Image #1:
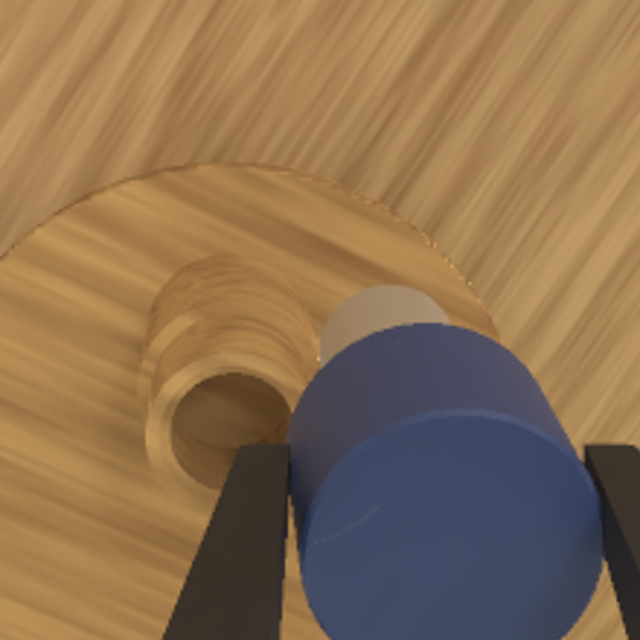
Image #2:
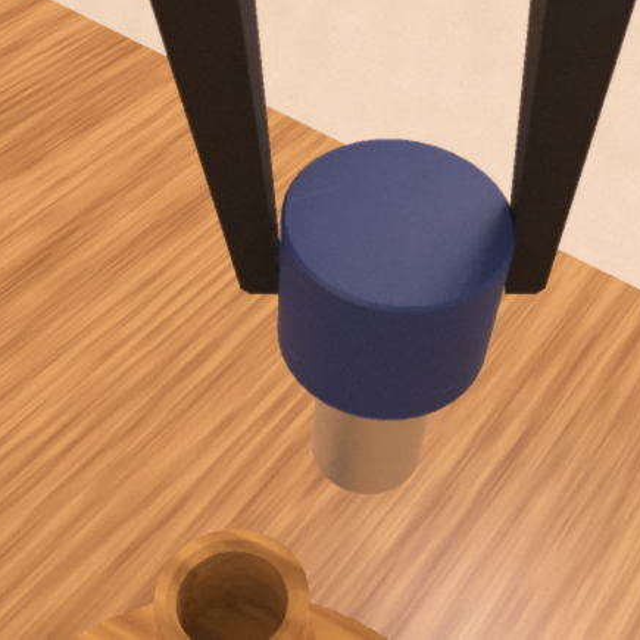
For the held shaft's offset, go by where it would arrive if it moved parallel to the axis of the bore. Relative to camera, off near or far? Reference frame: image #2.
Far
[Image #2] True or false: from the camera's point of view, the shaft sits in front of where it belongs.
False
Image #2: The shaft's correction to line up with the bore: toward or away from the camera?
Toward
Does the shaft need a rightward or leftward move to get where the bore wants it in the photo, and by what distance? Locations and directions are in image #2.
Leftward, 19.0 mm
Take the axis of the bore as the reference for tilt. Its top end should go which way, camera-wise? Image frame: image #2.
Away from the camera.
